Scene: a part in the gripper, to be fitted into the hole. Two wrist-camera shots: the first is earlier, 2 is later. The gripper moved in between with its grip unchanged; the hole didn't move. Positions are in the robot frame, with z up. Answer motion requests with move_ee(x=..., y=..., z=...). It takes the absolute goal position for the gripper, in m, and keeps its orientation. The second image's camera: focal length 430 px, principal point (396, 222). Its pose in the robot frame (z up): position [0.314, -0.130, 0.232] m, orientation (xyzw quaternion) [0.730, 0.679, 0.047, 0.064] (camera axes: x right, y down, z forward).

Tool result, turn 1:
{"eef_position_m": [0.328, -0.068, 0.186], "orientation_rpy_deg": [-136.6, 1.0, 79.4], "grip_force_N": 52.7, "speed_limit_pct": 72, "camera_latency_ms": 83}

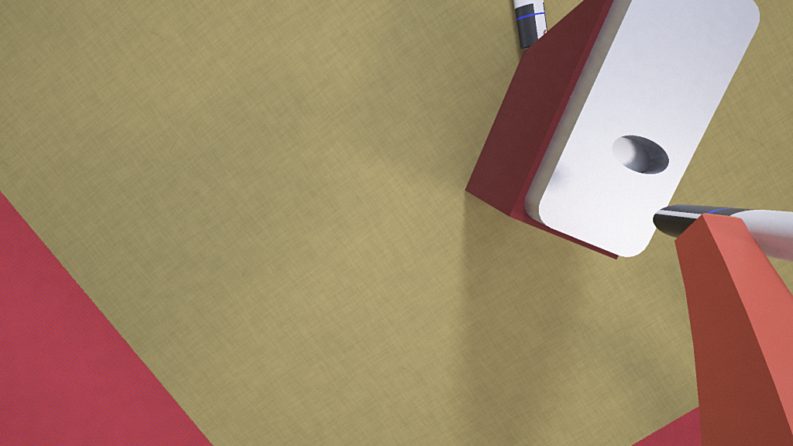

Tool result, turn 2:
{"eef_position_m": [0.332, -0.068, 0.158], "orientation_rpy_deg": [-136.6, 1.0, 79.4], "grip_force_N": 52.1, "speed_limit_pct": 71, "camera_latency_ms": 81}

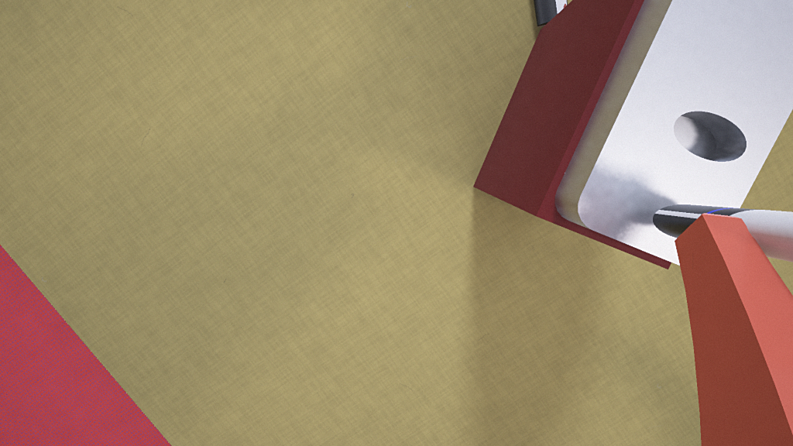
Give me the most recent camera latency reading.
81 ms

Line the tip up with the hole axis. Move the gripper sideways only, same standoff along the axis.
move_ee(x=0.314, y=-0.059, z=0.158)
